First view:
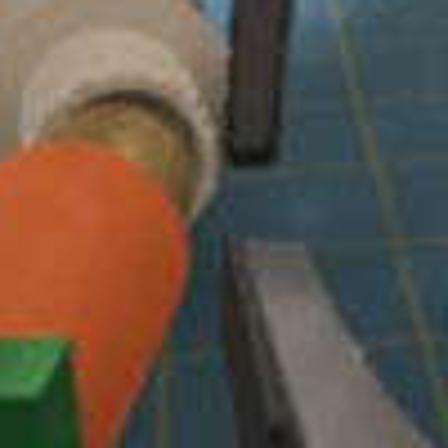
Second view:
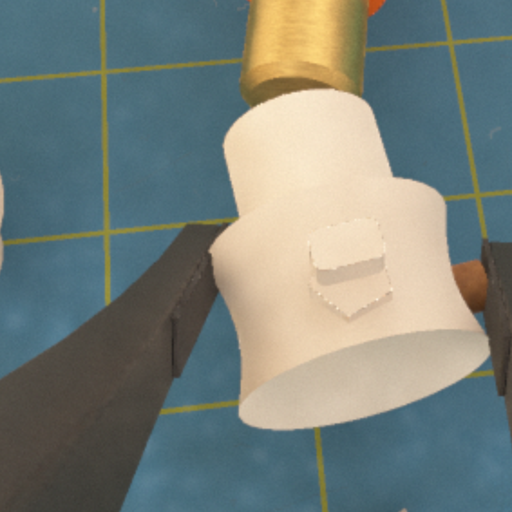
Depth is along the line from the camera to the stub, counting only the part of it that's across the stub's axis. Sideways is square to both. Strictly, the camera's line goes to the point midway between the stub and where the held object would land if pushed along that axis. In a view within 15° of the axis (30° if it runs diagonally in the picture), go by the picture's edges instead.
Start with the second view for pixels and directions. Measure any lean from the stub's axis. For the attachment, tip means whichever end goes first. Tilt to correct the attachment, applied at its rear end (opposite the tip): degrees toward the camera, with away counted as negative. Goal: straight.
-4°
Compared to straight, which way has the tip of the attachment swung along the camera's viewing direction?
Away from the camera
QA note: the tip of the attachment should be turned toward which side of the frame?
Right
